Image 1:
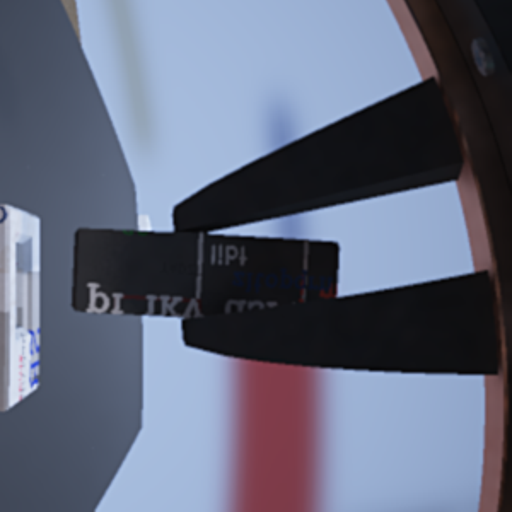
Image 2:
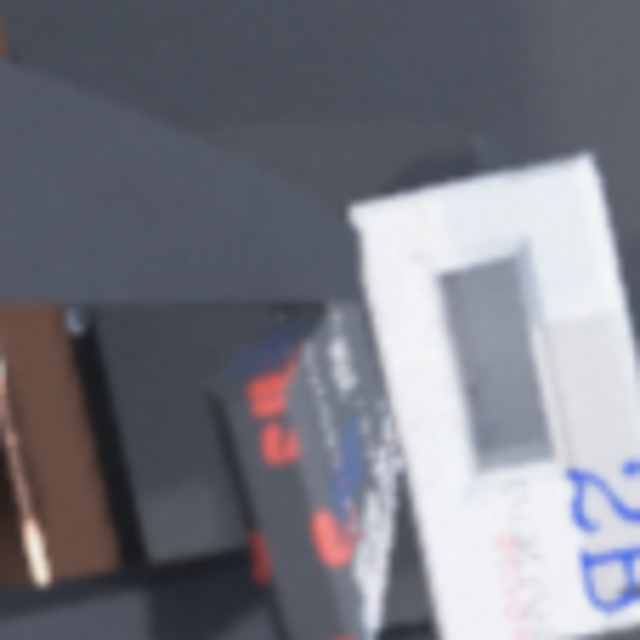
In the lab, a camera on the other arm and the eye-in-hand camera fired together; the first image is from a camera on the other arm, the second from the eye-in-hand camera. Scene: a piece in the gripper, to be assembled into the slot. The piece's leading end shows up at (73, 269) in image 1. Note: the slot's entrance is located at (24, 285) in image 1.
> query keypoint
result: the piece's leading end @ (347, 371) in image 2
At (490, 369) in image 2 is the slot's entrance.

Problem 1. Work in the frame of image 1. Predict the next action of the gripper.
Swing the piece's rear end 3° up in the image and 6° closer to the camera, pivoting on its tip. Turn it 2° clockwise, as seen from its rear end. Shift the piece 3.5 mm down in the image and 10.4 mm farther from the camera. Then guide it straight in.
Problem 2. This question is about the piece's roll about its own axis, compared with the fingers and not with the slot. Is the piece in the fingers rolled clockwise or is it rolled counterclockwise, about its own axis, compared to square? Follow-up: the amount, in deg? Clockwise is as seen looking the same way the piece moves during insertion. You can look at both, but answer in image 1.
Counterclockwise, 14°
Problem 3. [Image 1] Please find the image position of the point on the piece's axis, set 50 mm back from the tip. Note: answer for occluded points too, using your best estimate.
(323, 282)
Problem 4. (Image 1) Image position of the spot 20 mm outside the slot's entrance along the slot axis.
(114, 286)
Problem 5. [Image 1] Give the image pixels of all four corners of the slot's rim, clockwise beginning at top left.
(17, 241), (30, 243), (29, 327), (17, 331)
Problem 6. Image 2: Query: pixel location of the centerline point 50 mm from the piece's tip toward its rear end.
(292, 512)
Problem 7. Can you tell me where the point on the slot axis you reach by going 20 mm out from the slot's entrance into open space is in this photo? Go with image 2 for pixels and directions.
(469, 400)
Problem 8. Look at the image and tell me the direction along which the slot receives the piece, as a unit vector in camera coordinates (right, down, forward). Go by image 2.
[0.22, -0.08, 0.97]
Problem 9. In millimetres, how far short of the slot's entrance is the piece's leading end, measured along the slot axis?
13.6 mm
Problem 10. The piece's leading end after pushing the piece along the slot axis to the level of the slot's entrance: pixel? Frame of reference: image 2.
(372, 353)
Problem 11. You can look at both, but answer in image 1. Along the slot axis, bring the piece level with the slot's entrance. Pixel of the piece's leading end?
(8, 269)
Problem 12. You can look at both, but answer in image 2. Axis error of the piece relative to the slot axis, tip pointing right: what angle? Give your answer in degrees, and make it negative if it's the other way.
-6
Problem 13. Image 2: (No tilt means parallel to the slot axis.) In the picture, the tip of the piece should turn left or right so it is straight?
right
